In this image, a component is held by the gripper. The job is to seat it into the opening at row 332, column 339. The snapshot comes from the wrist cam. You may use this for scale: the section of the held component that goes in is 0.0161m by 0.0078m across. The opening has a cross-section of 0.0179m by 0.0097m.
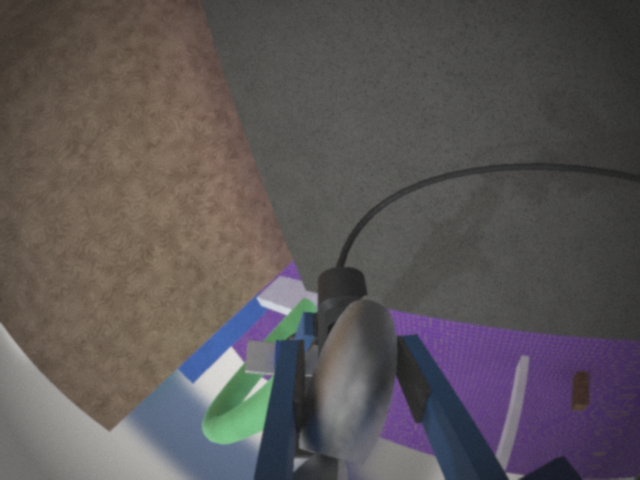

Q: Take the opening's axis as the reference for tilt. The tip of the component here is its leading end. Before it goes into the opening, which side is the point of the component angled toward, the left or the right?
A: It's angled toward the right.

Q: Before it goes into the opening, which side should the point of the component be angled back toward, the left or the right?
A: It should be angled back toward the left.

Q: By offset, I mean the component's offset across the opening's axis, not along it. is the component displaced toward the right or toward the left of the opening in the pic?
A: toward the right

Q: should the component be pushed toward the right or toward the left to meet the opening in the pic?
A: toward the left

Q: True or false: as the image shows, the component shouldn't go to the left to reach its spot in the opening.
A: False

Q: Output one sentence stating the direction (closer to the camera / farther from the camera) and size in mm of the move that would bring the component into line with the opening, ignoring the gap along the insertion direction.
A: Move it 18.2 mm farther from the camera.

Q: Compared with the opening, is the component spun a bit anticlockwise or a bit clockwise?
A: anticlockwise

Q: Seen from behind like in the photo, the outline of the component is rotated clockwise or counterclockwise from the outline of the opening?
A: counterclockwise

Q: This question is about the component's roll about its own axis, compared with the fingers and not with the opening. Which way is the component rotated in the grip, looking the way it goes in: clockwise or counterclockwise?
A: counterclockwise
